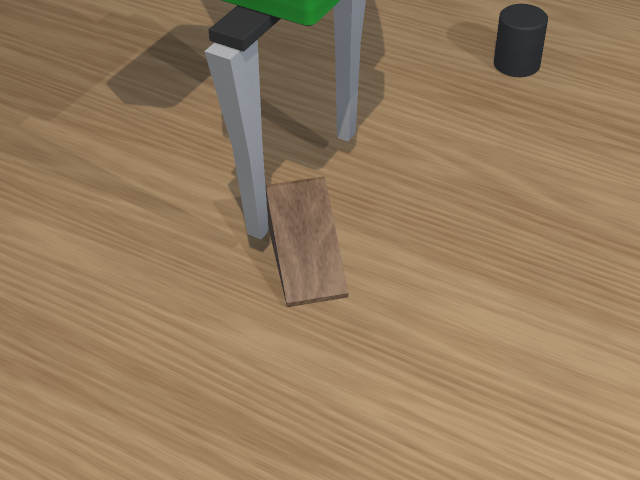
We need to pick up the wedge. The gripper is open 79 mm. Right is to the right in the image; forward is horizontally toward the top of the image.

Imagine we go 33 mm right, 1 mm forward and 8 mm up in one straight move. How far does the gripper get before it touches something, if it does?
About 3 mm
